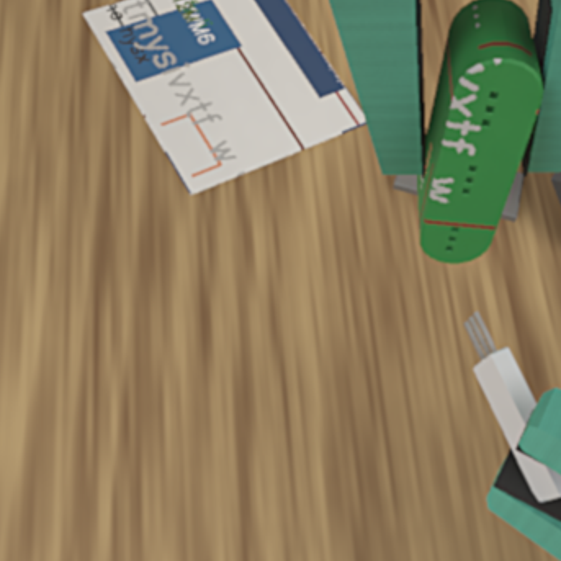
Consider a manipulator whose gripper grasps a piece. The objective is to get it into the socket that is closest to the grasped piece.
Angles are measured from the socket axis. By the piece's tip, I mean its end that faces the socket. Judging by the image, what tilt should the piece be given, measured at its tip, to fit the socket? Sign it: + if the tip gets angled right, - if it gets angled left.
21.0°
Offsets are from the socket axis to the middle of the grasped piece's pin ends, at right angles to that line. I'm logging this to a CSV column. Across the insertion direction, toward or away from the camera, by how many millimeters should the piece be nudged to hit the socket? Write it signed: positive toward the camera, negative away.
4.4
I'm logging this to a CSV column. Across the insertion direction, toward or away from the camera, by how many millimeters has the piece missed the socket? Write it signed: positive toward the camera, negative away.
-4.4
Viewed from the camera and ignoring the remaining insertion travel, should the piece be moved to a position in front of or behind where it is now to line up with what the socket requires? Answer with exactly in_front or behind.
in_front
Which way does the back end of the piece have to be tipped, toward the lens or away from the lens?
Toward the lens
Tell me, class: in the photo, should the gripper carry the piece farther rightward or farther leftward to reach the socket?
It should carry it farther leftward.
